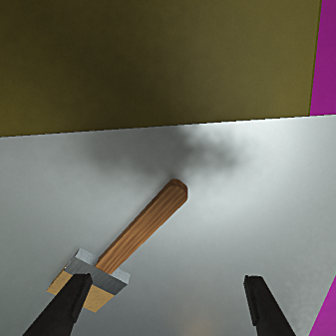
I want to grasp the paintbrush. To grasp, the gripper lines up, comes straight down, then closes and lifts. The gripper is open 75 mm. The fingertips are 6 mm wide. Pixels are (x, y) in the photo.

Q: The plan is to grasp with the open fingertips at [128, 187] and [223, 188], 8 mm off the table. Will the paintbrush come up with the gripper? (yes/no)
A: no
